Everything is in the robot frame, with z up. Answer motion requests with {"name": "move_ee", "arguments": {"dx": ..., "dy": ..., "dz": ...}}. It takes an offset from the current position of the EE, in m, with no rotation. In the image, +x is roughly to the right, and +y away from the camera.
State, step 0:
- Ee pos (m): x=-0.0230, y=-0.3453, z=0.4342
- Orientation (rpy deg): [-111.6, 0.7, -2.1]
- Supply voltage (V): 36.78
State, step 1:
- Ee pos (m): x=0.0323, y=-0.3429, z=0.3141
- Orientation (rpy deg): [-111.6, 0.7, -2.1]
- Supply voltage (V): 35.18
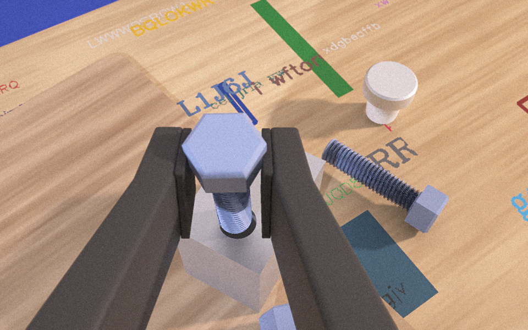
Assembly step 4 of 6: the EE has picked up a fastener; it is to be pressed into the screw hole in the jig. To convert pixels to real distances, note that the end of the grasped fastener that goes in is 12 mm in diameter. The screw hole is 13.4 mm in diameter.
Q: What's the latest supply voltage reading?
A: 35.18 V
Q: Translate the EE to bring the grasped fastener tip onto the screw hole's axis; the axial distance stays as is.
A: {"name": "move_ee", "arguments": {"dx": 0.0008, "dy": -0.0003, "dz": 0.0000}}
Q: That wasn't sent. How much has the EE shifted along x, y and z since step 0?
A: x=0.0553, y=0.0024, z=-0.1201
